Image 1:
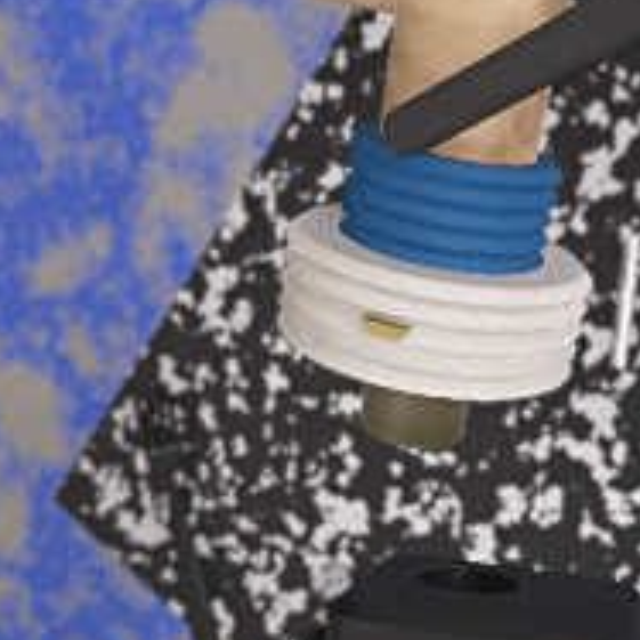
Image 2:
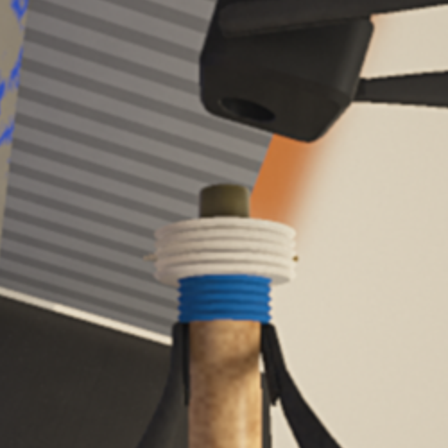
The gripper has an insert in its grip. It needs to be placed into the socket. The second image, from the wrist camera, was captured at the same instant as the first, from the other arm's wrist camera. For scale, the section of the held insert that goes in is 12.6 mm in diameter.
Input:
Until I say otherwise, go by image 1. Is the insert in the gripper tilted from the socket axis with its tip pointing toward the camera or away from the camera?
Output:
Away

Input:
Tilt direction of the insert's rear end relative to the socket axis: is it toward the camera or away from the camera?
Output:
Toward

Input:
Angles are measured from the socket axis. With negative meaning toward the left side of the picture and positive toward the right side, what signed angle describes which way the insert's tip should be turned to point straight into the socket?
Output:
+5°

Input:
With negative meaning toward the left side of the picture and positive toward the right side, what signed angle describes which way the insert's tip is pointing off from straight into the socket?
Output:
-5°

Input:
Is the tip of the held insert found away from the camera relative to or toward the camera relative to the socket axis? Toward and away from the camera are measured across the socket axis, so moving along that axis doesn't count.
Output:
Away

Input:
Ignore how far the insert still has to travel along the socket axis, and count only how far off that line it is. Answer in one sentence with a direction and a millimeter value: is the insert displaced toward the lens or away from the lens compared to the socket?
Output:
It is displaced 1.5 mm away from the lens.

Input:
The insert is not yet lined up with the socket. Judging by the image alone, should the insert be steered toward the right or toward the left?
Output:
Toward the right
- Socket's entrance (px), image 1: (468,578)
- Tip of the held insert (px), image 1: (410,427)
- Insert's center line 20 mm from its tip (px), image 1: (439,259)
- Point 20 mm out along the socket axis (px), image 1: (484,413)
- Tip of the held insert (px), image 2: (224,191)
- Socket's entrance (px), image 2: (247,110)
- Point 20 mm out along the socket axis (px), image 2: (221,195)
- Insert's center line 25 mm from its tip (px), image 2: (224,293)
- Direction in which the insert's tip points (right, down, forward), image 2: [0.01, -0.99, 0.14]
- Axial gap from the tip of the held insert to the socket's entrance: 17.5 mm
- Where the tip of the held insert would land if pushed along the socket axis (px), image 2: (245,122)
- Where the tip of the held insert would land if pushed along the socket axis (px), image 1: (399,569)
